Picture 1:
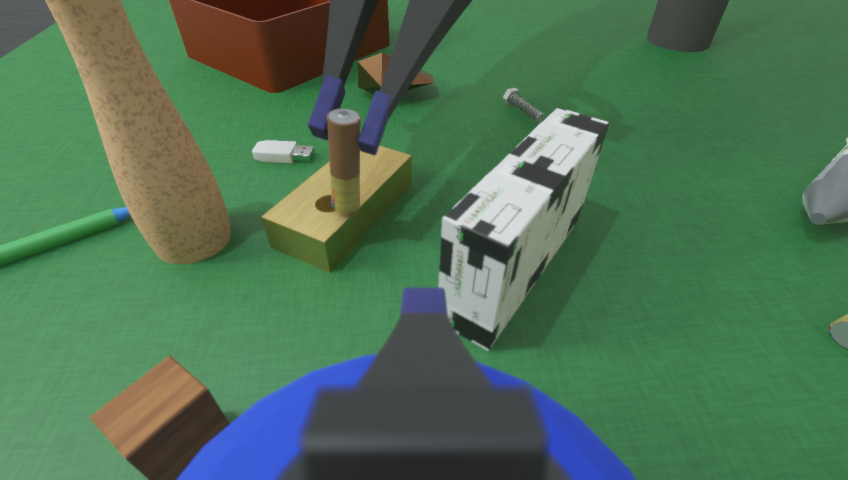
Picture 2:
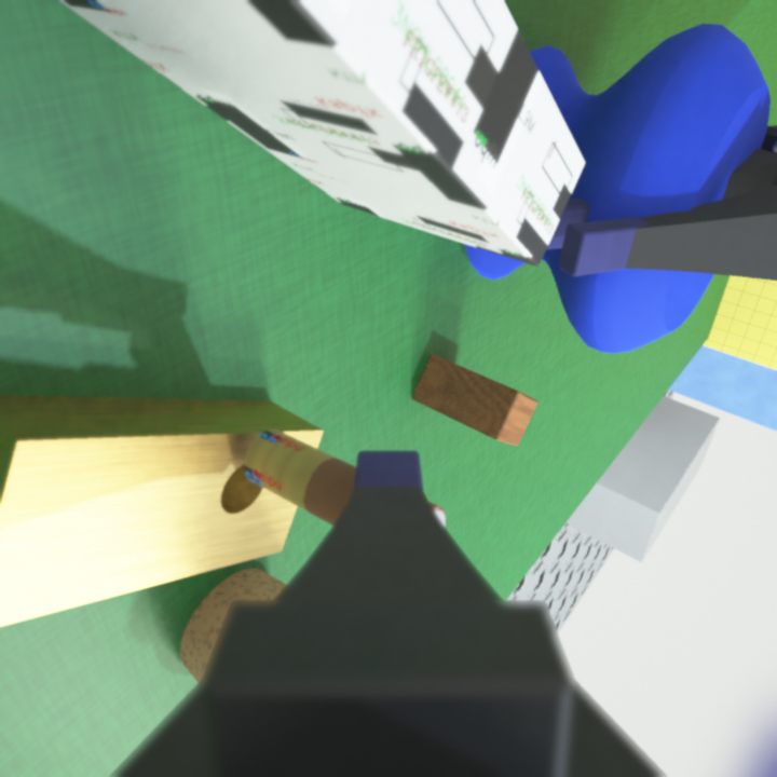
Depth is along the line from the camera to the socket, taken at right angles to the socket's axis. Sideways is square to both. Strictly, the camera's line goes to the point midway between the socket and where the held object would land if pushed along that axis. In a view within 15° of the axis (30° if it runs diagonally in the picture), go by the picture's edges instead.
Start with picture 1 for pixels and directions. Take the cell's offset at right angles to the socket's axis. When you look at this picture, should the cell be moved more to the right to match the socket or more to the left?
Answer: left
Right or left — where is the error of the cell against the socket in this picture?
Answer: Right
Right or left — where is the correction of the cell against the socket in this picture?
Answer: Left
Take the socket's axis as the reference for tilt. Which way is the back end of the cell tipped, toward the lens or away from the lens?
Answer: Toward the lens
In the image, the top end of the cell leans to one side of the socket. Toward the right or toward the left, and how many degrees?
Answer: Toward the right, 5°
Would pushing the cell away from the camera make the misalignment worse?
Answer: No
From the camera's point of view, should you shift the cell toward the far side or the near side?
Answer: The far side
